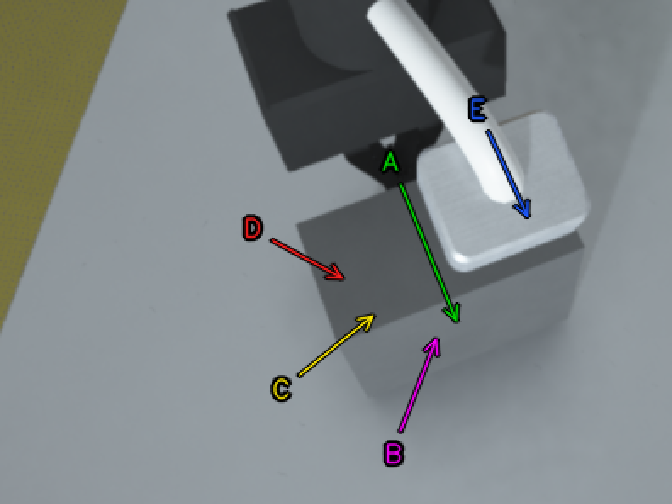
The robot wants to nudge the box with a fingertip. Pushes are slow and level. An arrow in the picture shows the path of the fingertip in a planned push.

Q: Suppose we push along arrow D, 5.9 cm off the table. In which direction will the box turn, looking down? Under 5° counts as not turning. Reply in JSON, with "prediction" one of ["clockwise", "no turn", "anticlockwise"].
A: {"prediction": "anticlockwise"}
